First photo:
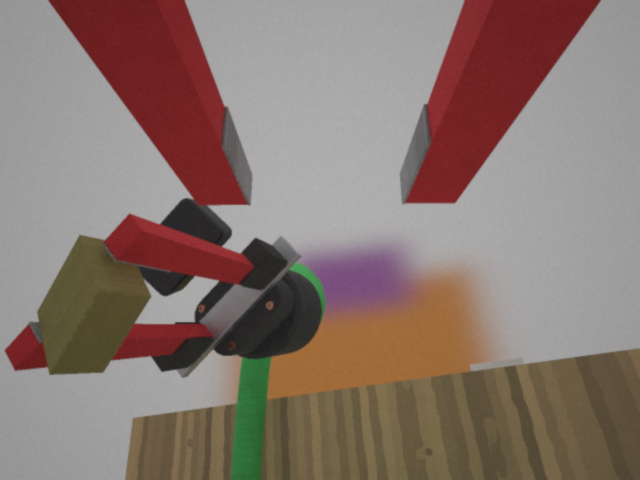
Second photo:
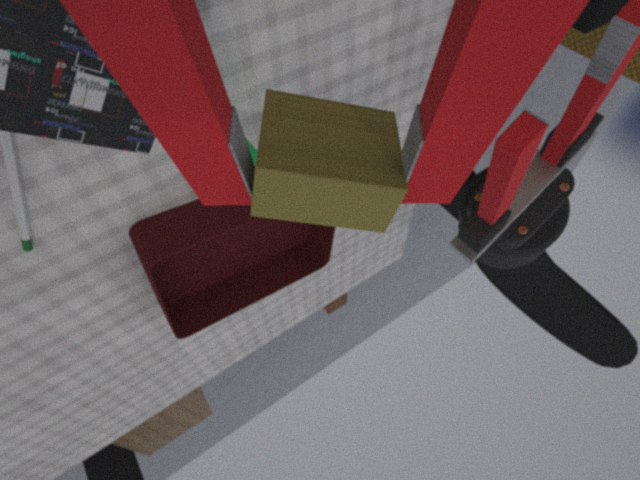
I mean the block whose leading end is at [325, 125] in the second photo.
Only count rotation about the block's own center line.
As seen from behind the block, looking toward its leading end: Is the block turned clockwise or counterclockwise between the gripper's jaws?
clockwise

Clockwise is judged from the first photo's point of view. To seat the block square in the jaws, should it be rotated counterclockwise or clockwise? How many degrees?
12° clockwise

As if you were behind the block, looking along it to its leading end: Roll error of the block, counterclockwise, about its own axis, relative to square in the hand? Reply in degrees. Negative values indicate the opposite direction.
-12
